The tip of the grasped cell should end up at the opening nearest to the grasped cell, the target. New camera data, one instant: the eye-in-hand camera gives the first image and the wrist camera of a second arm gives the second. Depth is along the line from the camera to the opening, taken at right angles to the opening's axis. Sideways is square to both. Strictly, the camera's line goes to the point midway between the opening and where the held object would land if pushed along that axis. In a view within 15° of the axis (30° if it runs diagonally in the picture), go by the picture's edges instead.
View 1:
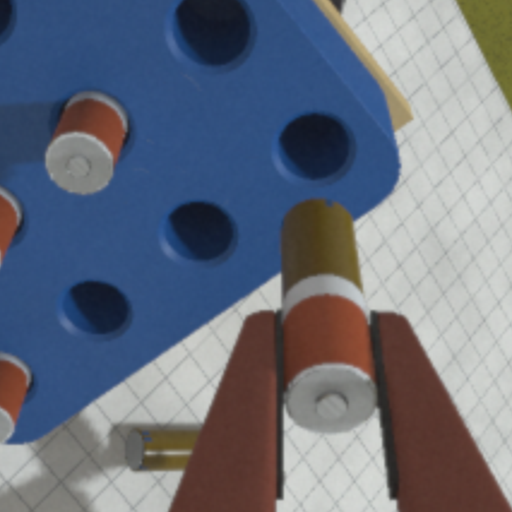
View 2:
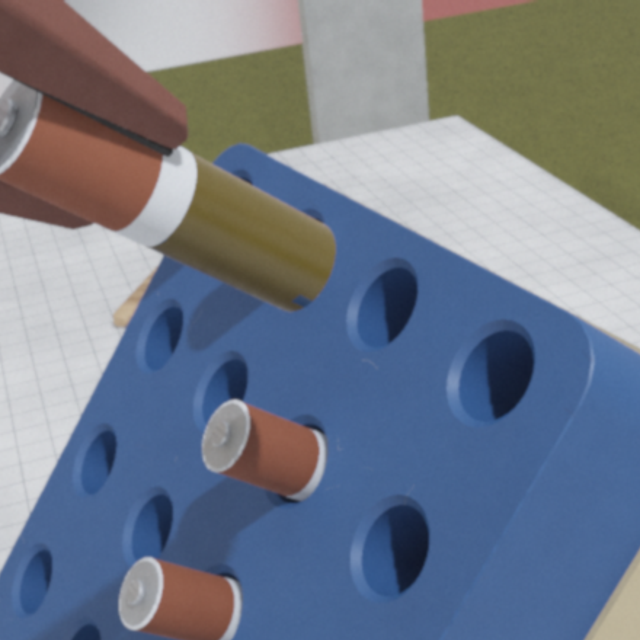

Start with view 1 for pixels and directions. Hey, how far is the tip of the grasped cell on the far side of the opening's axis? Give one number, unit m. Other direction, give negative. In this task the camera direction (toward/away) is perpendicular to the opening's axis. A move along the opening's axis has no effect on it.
-0.0032

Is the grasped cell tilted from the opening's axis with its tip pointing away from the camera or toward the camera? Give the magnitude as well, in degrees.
toward, 1°

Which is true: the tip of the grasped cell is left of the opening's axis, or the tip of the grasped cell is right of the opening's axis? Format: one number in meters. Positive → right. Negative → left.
-0.0005
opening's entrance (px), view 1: (313, 150)
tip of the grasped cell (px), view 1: (317, 229)
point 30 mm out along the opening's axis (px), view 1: (318, 213)
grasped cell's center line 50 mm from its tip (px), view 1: (331, 402)
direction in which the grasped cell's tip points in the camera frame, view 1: [-0.02, -0.60, 0.80]
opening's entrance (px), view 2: (489, 372)
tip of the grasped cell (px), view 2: (305, 268)
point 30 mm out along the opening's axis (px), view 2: (366, 311)
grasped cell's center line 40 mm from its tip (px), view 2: (78, 155)
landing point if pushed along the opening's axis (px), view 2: (483, 359)
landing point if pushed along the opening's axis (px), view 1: (310, 137)
